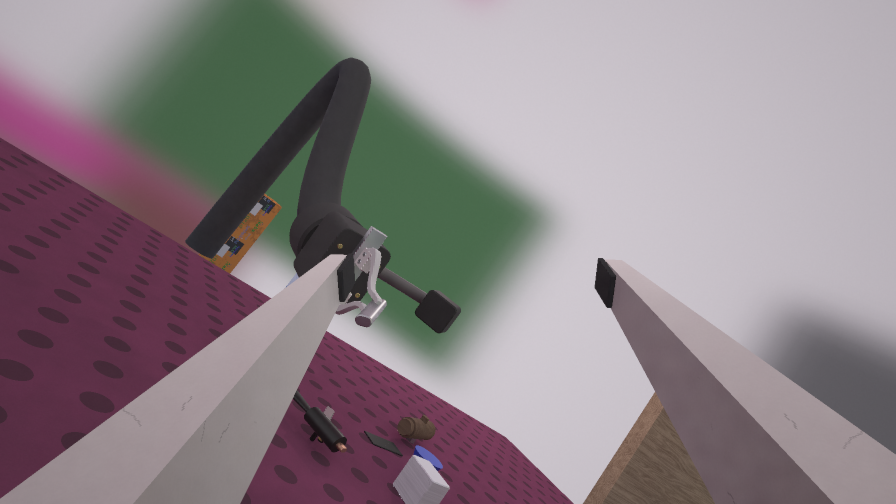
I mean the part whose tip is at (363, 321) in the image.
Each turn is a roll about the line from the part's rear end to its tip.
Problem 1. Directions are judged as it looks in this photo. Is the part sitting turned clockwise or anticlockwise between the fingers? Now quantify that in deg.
21 degrees anticlockwise

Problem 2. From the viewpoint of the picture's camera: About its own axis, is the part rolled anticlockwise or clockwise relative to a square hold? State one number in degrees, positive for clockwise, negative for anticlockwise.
-21
